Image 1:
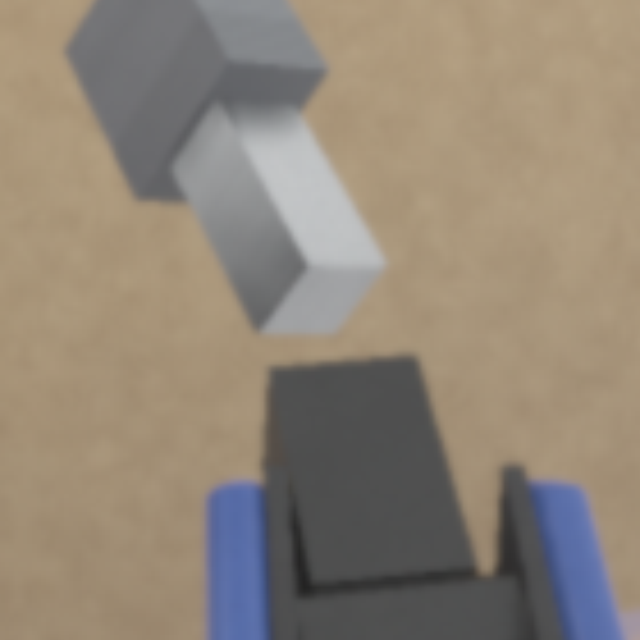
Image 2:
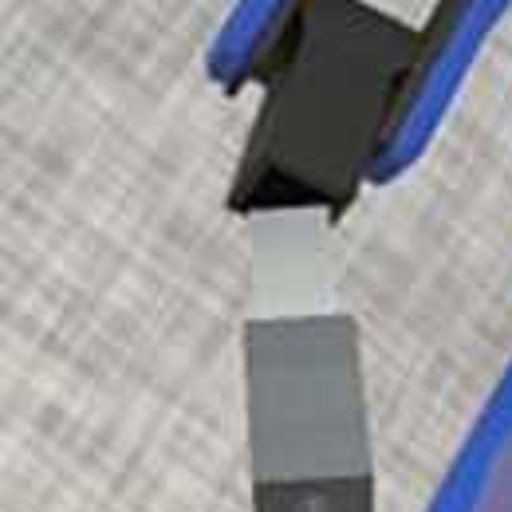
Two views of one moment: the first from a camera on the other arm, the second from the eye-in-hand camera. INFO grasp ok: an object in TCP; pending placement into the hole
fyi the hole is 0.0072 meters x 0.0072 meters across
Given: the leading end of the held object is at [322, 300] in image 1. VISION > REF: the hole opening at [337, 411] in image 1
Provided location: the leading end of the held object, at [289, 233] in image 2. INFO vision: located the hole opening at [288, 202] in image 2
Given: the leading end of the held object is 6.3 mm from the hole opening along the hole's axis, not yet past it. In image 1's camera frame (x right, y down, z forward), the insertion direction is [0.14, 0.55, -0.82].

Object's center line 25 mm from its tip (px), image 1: [179, 37]
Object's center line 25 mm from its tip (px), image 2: [309, 471]
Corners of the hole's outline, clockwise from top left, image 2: [269, 164], [339, 199], [307, 239], [239, 206]
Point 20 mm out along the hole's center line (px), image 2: [232, 373]
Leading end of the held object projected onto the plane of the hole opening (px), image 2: [305, 182]
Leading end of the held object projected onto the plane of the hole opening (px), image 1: [340, 373]

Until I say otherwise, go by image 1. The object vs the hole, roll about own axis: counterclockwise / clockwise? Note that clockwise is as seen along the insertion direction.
Counterclockwise

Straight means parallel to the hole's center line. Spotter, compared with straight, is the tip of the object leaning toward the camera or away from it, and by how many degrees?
Away from the camera, 12°

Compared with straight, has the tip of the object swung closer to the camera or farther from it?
farther

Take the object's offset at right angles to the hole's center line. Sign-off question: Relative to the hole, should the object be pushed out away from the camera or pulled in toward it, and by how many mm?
Out away from the camera, 3.5 mm

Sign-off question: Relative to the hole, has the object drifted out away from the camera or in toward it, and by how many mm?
In toward the camera, 3.5 mm

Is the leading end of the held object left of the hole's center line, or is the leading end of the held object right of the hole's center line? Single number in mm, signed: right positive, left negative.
0.7

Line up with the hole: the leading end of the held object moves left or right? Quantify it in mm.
Left, 0.7 mm
